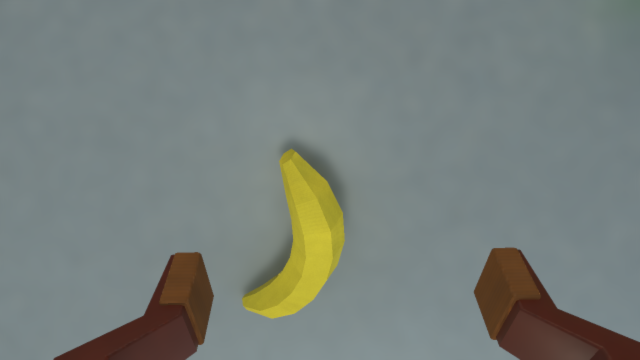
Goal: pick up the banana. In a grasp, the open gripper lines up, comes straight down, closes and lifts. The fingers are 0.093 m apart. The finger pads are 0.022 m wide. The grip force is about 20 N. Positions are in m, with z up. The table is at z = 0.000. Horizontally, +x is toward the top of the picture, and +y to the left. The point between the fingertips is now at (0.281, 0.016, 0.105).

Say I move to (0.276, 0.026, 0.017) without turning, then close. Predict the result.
The fingers miss it, and close on air.

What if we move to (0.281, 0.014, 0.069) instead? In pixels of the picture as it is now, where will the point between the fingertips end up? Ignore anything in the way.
(346, 200)
